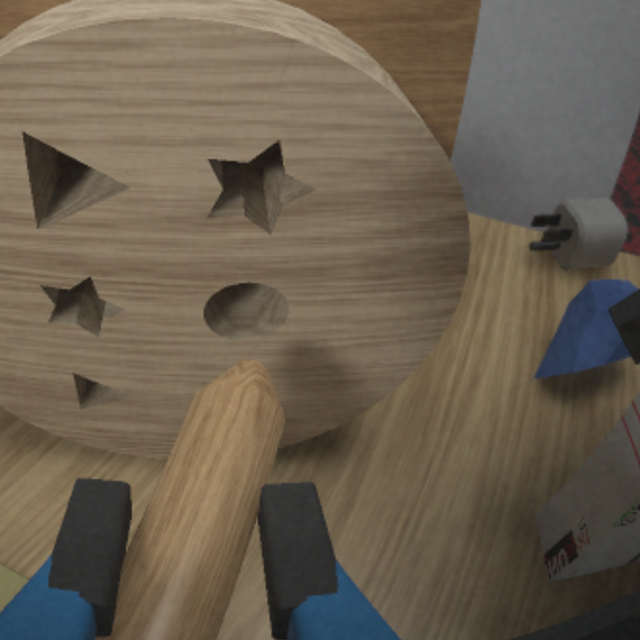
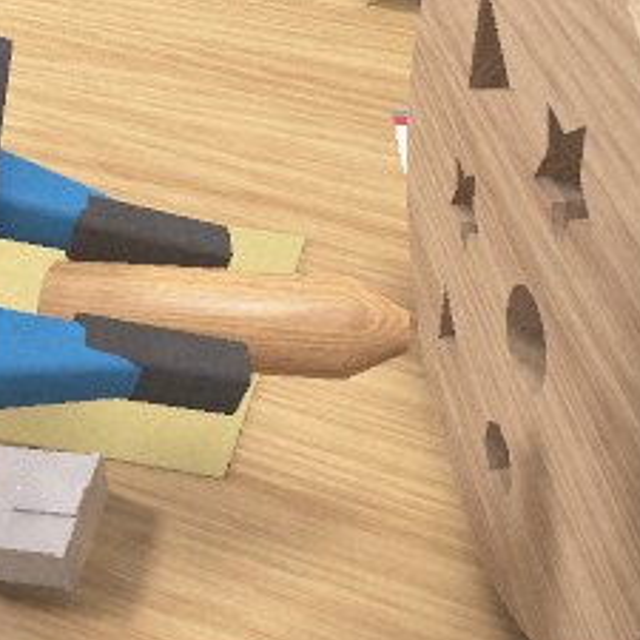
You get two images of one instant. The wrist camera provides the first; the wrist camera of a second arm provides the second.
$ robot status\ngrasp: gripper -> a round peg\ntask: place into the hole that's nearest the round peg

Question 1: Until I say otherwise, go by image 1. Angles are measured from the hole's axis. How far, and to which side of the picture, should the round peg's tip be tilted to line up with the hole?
17° to the left

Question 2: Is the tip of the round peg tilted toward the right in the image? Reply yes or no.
yes

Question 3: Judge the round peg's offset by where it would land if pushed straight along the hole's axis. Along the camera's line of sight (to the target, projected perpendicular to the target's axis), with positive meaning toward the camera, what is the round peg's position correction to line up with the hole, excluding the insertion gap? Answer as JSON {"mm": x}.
{"mm": -5.2}

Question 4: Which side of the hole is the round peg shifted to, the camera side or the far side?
The camera side, 5.2 mm.

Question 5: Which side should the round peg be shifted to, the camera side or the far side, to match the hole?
The far side, 5.2 mm.
